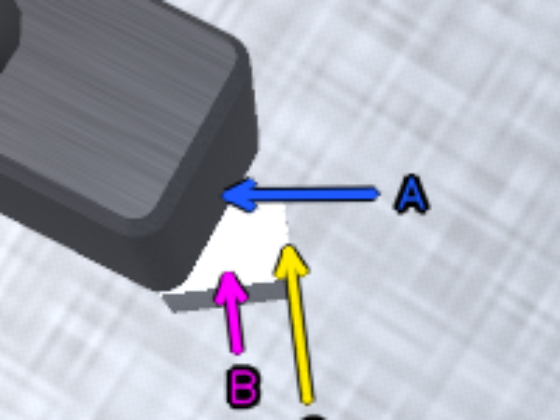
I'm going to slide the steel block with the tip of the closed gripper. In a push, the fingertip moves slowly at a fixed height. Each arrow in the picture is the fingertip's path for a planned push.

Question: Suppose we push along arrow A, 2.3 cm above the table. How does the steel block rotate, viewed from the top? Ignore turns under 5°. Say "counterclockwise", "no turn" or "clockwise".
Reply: counterclockwise
